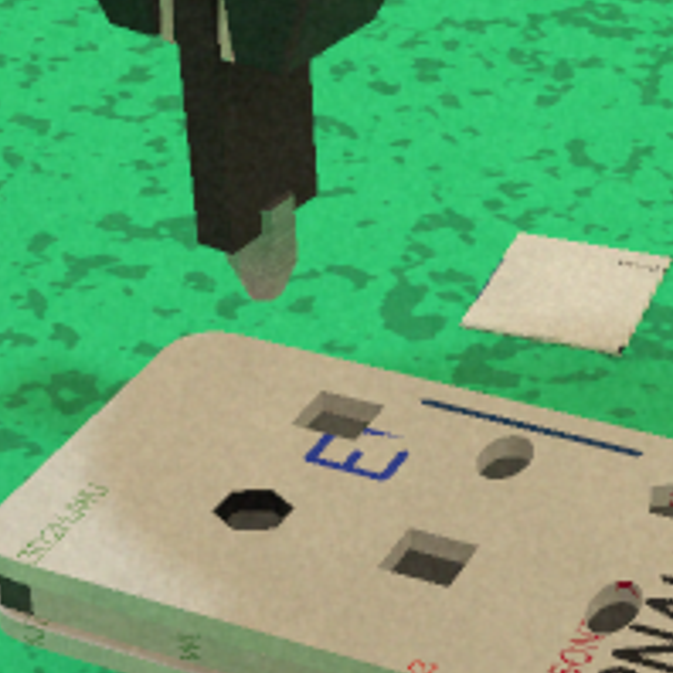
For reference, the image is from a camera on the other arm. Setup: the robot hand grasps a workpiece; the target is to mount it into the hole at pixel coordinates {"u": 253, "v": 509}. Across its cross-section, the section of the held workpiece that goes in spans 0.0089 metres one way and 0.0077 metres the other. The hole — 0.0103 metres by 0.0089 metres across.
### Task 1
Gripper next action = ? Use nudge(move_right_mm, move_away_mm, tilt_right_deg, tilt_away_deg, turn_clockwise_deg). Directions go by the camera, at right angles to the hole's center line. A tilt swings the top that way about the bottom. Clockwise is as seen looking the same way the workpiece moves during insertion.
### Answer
nudge(-2.6, -11.5, 2, 1, -9)

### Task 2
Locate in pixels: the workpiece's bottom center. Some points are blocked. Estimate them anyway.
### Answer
(264, 293)

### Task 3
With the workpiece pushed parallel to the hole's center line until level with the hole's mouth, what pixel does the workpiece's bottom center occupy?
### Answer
(270, 460)

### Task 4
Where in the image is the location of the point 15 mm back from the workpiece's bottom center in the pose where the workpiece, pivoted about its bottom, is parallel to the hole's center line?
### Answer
(260, 175)
